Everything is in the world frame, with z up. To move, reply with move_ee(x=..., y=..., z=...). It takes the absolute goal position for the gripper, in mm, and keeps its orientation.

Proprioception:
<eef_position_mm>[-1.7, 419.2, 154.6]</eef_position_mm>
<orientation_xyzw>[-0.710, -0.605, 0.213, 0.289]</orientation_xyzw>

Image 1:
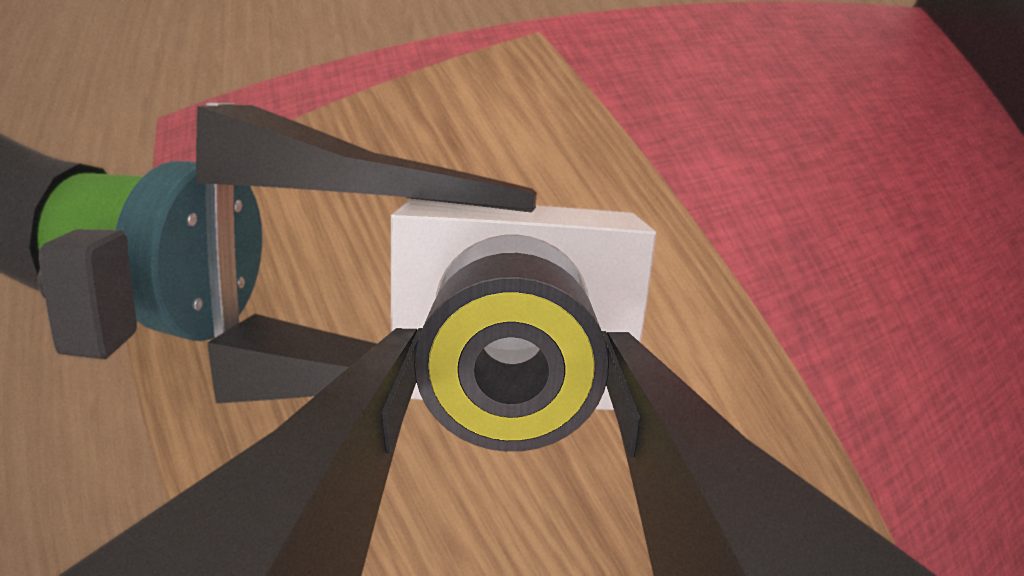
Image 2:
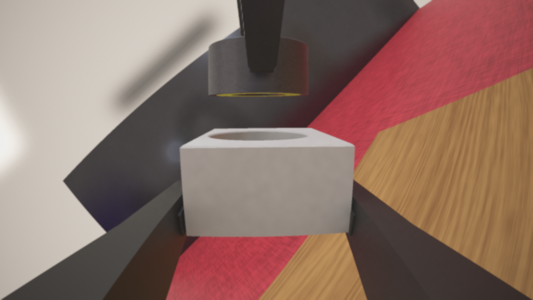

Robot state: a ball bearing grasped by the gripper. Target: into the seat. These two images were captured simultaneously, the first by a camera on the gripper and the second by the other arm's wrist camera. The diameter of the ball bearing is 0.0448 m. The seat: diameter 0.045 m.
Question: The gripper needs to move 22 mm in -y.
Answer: move_ee(x=-1.7, y=397.2, z=154.6)
